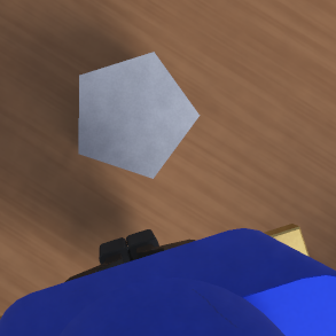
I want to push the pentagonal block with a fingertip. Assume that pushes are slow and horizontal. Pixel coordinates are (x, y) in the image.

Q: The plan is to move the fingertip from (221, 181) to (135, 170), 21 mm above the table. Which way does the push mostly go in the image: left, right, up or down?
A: left

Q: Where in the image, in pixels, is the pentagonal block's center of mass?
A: (130, 117)

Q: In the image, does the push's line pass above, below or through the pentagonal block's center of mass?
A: Below it

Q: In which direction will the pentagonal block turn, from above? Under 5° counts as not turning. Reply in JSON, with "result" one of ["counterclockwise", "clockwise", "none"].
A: {"result": "clockwise"}
